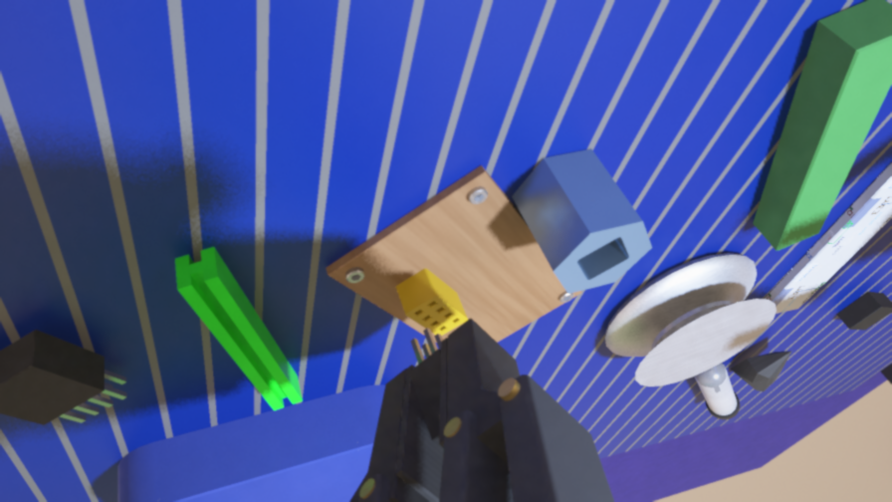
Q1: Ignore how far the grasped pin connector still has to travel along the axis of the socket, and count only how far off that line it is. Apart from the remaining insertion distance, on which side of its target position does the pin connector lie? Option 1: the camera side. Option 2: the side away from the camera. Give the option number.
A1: 1
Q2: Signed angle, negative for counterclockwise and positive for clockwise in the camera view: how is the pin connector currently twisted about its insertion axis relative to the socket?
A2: -8°
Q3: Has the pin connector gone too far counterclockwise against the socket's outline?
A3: Yes
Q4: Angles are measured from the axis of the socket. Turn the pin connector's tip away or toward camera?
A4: toward
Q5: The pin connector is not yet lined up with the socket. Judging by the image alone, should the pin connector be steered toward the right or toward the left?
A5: Toward the right
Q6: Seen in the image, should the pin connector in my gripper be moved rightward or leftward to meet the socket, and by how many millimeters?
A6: Rightward, 3.1 mm
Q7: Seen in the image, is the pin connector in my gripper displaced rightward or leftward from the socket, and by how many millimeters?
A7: Leftward, 3.1 mm
